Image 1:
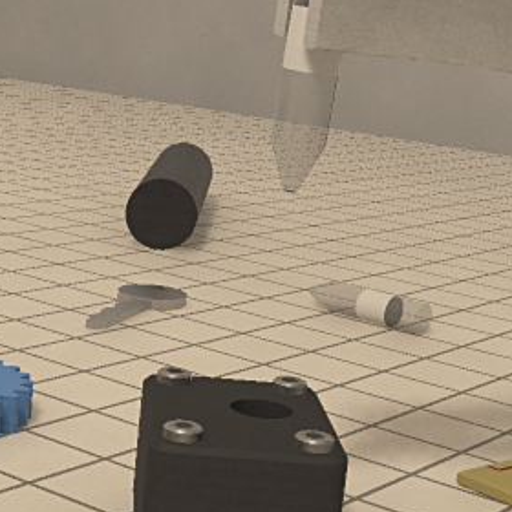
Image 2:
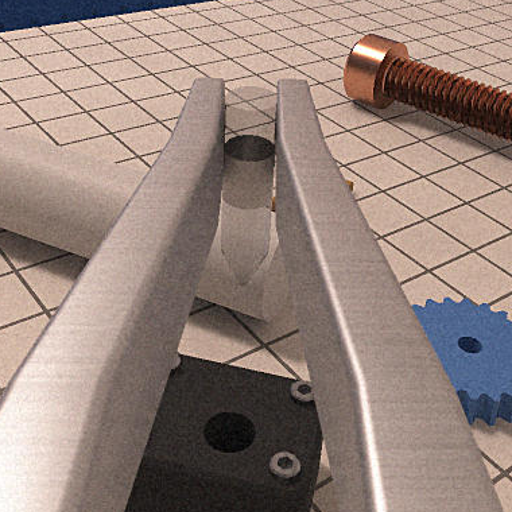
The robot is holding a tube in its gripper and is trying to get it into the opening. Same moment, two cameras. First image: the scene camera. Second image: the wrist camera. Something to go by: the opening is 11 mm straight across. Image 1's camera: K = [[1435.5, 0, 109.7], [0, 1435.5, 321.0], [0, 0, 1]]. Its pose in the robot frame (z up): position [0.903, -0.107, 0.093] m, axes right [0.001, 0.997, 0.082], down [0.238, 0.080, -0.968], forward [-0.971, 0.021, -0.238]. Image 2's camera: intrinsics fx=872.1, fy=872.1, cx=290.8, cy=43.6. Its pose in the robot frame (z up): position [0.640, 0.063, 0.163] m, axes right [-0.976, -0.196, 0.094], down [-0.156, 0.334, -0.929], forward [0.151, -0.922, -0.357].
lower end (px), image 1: (289, 191)
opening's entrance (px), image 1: (261, 408)
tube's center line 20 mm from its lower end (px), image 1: (310, 70)
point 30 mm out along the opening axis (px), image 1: (281, 237)
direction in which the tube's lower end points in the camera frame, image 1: [-0.14, 0.96, 0.26]
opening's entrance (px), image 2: (229, 431)
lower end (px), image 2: (243, 282)
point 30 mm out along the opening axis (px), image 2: (240, 313)
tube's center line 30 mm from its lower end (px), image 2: (249, 147)
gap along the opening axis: 37.8 mm
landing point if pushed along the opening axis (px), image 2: (229, 434)
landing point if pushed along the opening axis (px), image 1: (264, 408)

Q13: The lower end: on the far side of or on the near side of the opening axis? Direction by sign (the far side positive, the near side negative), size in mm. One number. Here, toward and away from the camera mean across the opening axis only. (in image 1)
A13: +0.3

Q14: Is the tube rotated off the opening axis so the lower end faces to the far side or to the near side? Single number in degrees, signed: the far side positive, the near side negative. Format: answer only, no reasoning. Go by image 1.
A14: +0.8

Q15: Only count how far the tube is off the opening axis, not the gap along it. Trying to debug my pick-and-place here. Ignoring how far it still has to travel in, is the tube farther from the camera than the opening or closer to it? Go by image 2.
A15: Closer

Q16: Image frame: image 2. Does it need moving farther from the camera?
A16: Yes.
